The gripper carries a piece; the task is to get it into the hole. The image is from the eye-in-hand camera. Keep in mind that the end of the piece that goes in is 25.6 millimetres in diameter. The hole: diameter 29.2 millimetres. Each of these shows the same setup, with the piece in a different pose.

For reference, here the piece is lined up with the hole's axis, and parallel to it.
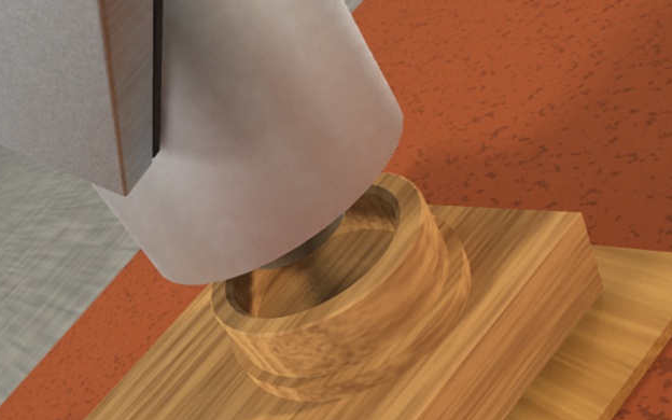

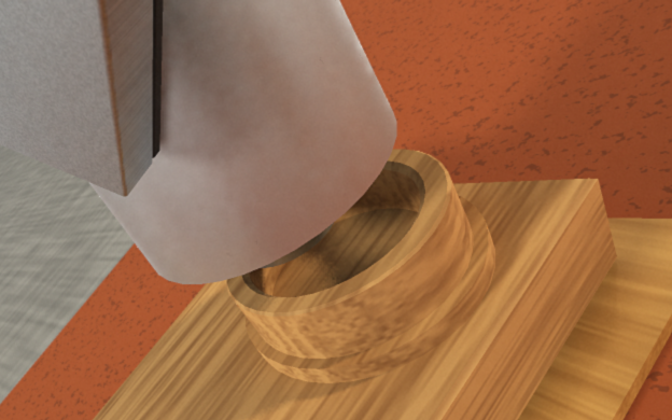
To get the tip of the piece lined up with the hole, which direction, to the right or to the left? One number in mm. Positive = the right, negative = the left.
5.3
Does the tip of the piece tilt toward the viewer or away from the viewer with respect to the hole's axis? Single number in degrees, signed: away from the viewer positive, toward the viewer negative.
1.7
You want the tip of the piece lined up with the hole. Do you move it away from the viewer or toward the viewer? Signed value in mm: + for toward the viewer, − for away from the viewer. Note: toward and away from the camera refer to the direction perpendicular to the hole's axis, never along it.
1.7
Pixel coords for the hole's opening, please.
(323, 226)
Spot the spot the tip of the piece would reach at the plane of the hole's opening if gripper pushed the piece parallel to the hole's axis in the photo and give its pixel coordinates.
(292, 239)
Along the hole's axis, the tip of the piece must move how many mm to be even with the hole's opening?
2.3 mm
